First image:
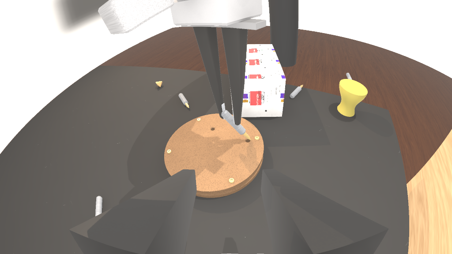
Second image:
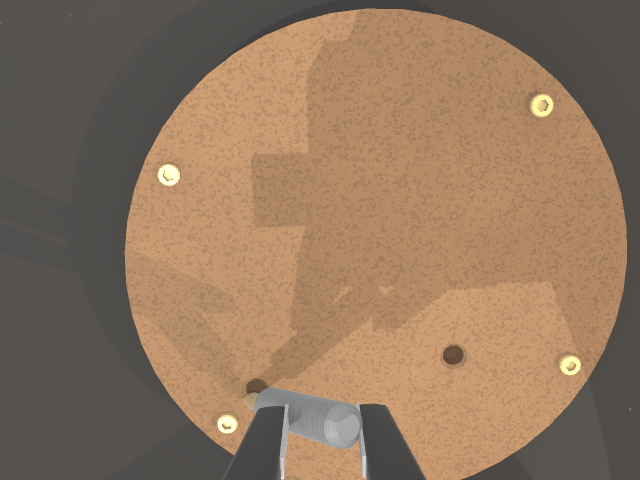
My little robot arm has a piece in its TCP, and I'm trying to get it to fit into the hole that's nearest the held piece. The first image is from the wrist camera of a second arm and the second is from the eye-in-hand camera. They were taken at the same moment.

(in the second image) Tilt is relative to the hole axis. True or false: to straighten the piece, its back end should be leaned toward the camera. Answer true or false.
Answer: false

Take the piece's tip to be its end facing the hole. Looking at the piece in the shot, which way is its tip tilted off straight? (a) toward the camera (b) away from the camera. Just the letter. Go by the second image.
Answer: b

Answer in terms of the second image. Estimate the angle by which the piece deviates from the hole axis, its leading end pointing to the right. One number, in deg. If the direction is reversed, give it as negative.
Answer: -23

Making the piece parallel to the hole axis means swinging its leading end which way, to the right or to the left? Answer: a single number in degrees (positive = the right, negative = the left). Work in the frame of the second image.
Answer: 23

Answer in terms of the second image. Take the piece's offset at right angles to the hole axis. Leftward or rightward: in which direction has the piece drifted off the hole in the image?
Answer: Leftward

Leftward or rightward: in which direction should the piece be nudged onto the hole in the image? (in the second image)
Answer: Rightward

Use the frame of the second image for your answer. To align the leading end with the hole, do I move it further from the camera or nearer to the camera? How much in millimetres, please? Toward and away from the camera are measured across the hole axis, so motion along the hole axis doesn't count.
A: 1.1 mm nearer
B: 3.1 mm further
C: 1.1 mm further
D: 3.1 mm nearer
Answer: D

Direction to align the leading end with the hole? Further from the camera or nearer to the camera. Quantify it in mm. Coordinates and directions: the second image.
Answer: Nearer, 3.1 mm

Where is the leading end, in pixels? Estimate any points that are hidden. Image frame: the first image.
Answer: [250, 140]

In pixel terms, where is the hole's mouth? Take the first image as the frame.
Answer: [247, 140]

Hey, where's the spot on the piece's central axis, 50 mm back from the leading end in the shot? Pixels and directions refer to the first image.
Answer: [228, 117]

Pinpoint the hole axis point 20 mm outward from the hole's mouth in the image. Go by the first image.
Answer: [247, 130]

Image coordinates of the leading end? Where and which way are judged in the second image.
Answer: [244, 398]

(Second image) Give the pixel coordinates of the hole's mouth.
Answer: [255, 390]

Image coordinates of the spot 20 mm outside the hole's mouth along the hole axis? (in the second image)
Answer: [248, 423]

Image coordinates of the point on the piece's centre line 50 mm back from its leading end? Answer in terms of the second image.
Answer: [325, 420]

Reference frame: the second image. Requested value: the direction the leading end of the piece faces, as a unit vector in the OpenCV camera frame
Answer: [-0.48, 0.11, 0.87]

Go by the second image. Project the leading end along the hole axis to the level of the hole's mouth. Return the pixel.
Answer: [244, 398]

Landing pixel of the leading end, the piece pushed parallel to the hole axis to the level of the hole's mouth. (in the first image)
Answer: [250, 140]

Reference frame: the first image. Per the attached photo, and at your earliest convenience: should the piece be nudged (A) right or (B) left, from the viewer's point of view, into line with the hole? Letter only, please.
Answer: B
